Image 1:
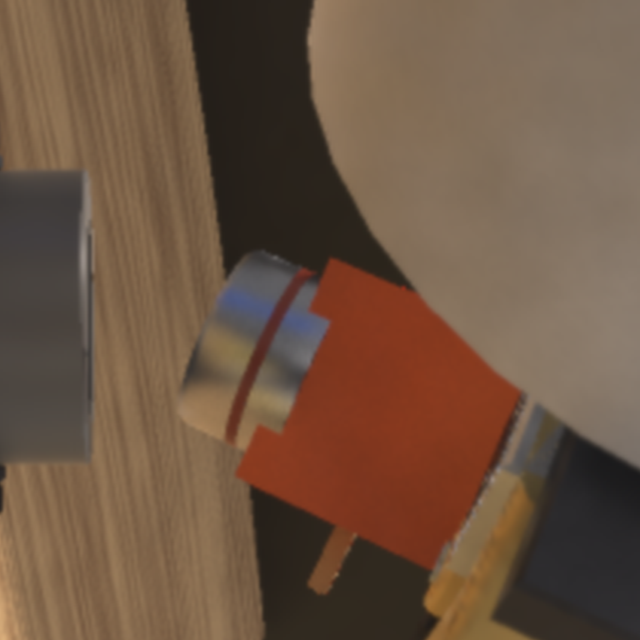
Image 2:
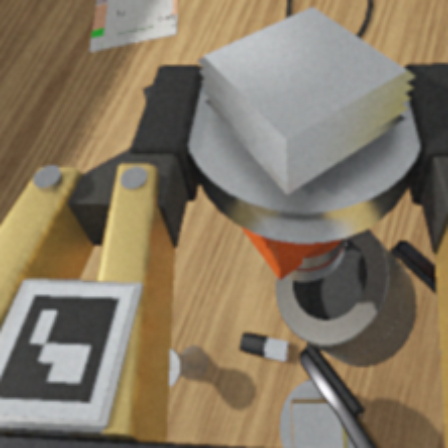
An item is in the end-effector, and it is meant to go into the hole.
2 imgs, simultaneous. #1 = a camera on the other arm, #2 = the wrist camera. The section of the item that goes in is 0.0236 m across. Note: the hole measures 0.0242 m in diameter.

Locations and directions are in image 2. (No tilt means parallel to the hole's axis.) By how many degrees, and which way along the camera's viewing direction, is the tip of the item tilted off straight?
18.6° away from the camera

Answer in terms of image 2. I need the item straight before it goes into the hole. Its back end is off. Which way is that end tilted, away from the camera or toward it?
Toward the camera.
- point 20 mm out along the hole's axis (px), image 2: (295, 249)
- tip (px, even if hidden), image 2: (302, 241)
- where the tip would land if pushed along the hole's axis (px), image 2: (327, 262)
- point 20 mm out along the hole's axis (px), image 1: (251, 314)
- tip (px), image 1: (218, 334)
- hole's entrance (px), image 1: (90, 316)
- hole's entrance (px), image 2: (328, 275)
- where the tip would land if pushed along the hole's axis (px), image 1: (91, 335)
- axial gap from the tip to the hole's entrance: 16.0 mm

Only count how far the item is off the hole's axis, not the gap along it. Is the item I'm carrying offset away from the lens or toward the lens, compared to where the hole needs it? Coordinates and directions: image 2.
It's offset away from the lens.
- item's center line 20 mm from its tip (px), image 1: (362, 400)

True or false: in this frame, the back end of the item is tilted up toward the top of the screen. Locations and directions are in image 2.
True

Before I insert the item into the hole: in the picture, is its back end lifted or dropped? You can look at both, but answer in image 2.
Lifted
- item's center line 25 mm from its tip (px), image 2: (302, 188)

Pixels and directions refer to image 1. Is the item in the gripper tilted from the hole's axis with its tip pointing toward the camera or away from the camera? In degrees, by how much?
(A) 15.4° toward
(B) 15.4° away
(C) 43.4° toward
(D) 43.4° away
B

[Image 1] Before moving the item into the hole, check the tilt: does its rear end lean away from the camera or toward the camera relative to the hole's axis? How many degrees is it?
15.4° toward

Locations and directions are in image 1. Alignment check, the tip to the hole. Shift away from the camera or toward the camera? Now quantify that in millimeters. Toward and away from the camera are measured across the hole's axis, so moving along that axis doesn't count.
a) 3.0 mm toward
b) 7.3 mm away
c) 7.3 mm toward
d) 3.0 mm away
a

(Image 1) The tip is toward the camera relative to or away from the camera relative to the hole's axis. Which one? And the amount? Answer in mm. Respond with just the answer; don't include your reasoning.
3.0 mm away
